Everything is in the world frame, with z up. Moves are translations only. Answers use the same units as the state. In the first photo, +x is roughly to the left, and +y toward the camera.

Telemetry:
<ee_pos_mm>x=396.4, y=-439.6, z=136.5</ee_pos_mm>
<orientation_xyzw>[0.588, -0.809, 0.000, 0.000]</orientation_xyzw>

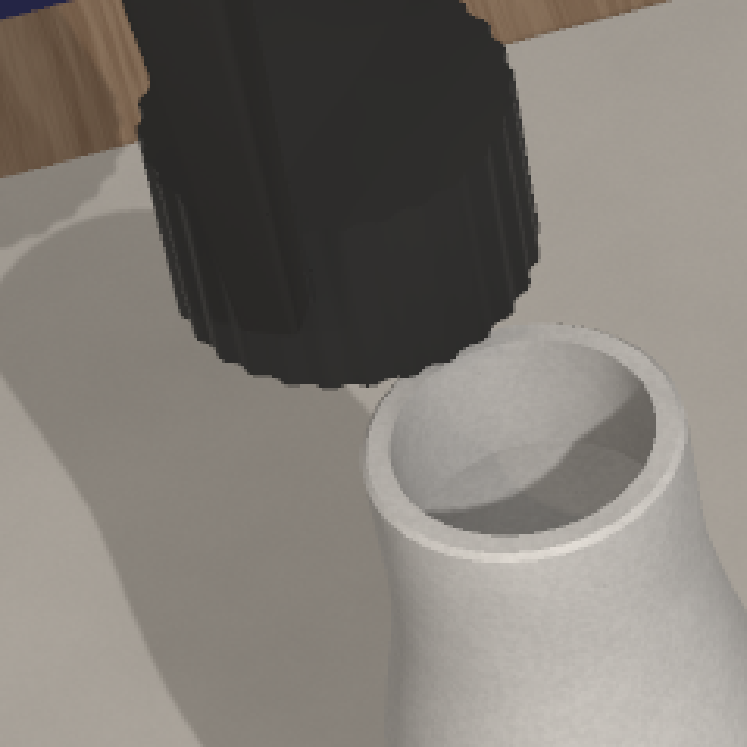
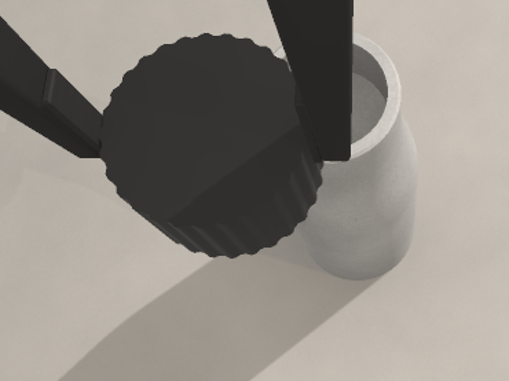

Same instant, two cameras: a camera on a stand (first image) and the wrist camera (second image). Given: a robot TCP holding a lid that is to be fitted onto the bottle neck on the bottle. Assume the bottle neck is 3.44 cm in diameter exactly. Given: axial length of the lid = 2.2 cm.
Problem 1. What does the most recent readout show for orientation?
[0.588, -0.809, 0.000, 0.000]
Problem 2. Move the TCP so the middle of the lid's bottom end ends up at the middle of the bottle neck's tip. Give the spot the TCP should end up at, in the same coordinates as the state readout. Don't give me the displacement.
x=381.9, y=-415.3, z=130.2
